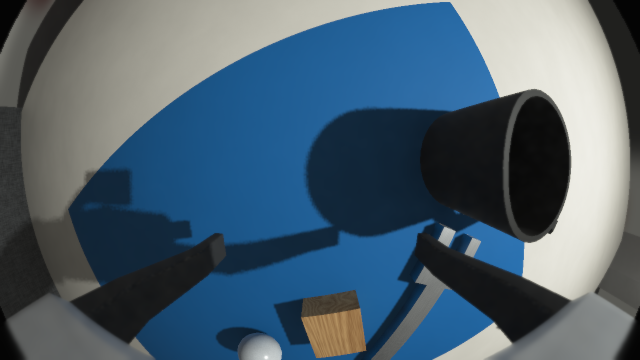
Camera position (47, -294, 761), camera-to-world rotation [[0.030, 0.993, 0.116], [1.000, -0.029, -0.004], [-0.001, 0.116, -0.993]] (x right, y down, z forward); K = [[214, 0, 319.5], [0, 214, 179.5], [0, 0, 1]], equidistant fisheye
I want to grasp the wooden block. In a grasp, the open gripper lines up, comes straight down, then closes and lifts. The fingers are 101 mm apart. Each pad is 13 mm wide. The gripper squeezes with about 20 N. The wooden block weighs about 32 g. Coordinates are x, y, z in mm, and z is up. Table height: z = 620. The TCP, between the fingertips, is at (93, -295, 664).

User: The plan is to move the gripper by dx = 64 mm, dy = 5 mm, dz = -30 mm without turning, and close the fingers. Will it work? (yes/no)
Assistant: yes

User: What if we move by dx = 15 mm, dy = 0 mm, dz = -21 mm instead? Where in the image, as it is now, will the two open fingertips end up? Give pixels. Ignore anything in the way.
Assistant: (241, 253) and (400, 253)

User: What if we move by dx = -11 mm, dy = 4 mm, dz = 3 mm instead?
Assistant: (226, 228) and (427, 226)

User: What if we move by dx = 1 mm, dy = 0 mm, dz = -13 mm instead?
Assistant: (233, 238) and (407, 237)

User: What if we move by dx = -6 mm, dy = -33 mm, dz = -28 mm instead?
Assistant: (197, 218) and (347, 222)
